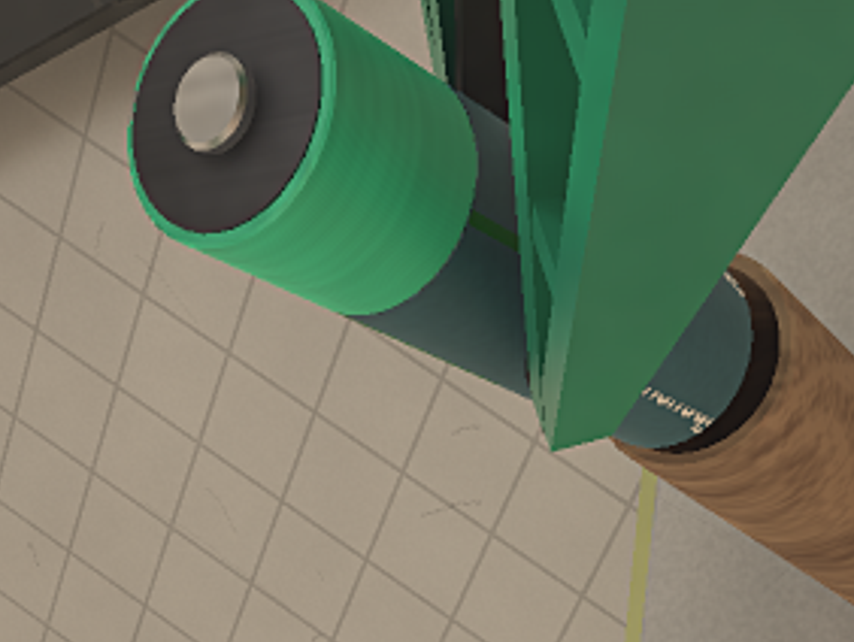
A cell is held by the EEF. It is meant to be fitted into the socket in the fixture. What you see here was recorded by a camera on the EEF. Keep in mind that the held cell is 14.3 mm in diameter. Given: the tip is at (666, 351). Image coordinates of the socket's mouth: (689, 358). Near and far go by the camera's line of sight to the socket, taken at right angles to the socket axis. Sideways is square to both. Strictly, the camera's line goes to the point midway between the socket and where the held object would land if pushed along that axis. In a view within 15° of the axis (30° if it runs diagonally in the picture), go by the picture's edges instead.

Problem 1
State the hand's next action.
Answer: Tilt the cell's back end 5° up in the image, pivoting on its tip. Move the cell 1 mm up in the image and 1 mm away from the camera. Then slide it straight in.
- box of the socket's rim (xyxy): [602, 263, 780, 453]
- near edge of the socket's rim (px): (755, 411)
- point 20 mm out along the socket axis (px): (571, 263)
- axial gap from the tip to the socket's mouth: 6 mm
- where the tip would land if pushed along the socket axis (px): (696, 375)
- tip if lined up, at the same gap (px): (659, 334)
